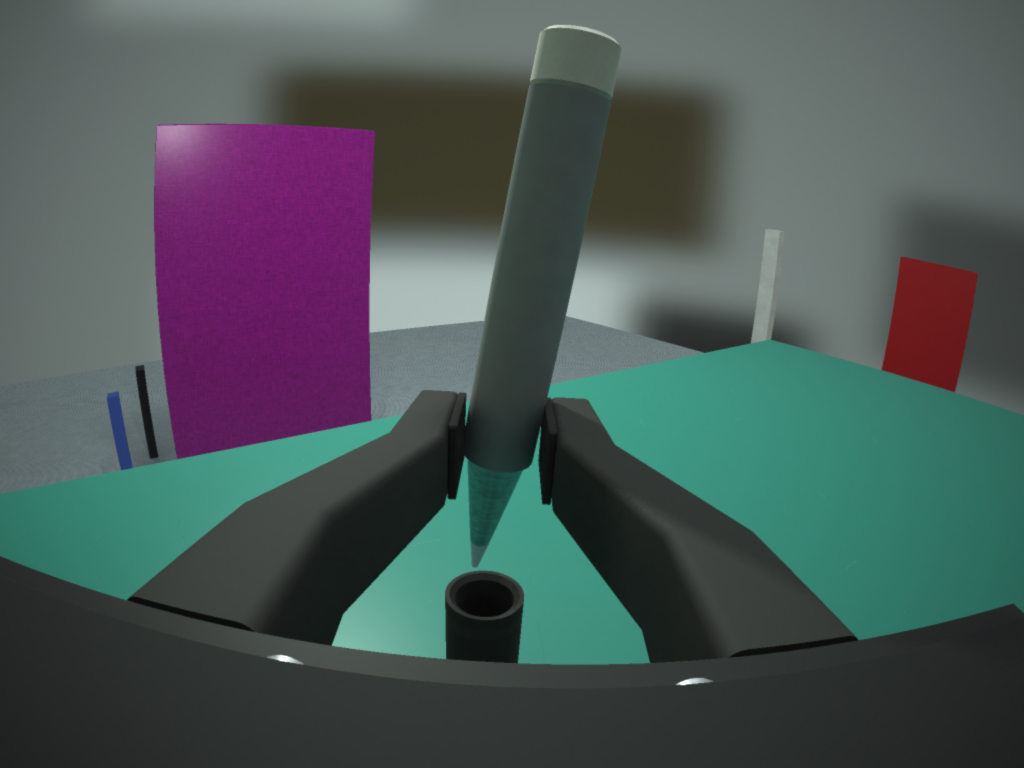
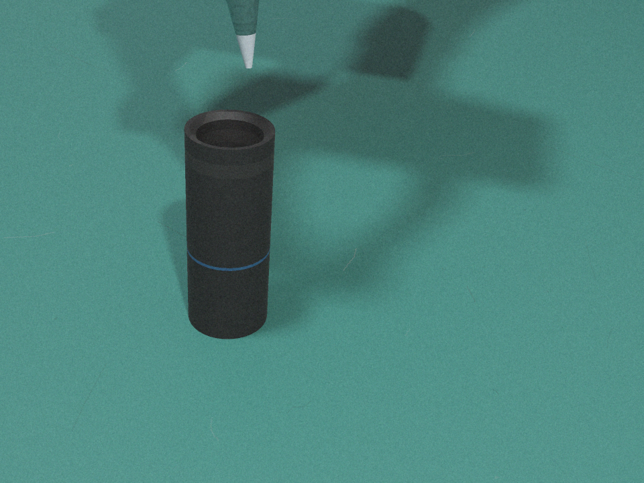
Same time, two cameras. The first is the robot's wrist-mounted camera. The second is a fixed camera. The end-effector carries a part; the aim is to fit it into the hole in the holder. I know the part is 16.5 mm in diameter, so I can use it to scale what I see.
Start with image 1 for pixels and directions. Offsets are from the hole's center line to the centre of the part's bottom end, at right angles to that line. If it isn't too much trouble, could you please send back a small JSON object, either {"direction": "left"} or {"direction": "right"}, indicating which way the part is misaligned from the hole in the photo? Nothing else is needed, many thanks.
{"direction": "left"}

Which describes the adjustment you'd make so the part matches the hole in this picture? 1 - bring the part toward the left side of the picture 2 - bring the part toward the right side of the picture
2

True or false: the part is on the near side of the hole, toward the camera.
True

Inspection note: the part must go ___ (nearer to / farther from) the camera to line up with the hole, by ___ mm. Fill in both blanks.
Farther from, 5.7 mm

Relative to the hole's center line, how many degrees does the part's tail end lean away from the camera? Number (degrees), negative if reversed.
-3

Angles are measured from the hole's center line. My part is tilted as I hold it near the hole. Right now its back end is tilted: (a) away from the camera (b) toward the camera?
b

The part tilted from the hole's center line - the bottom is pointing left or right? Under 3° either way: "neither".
left

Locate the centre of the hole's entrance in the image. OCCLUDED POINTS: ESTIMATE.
x=484, y=593

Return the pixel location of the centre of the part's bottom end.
x=474, y=565

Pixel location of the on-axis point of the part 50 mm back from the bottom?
x=510, y=389

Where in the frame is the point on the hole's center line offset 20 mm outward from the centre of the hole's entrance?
x=487, y=536

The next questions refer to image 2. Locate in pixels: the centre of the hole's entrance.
x=230, y=128

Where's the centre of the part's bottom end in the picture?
x=248, y=67

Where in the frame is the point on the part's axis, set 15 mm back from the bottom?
x=243, y=5

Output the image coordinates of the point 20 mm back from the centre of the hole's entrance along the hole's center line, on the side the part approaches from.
x=230, y=51

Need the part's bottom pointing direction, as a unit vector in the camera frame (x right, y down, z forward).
[0.04, 0.87, 0.48]

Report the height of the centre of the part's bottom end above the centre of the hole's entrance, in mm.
14.4 mm

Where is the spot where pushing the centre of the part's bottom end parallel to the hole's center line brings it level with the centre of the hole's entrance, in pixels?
x=247, y=121

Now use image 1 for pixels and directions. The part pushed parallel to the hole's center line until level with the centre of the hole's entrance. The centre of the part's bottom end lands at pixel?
x=473, y=606

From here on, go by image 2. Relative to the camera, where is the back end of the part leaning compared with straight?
Away from the camera
